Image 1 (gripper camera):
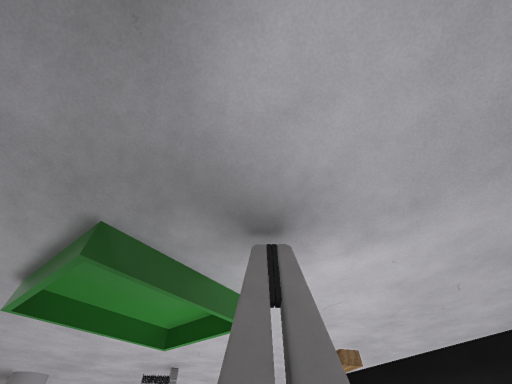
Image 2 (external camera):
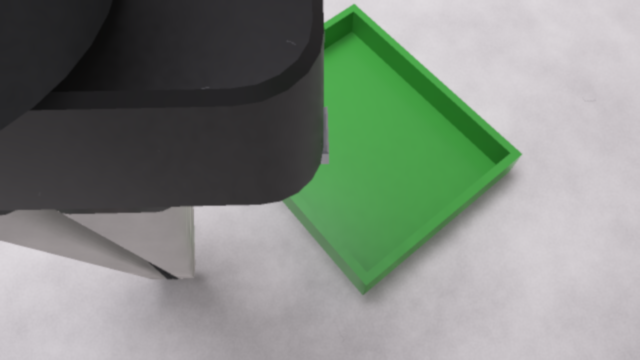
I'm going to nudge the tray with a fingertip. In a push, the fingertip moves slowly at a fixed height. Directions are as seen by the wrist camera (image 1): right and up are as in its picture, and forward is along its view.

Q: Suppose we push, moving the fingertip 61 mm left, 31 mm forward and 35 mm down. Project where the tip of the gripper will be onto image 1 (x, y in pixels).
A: (172, 290)

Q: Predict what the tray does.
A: It slides along with almost no turn.

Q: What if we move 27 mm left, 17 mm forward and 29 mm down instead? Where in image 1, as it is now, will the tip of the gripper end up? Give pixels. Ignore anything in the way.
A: (221, 291)

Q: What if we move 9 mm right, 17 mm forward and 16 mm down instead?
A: (284, 268)

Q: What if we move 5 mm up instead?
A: (271, 238)
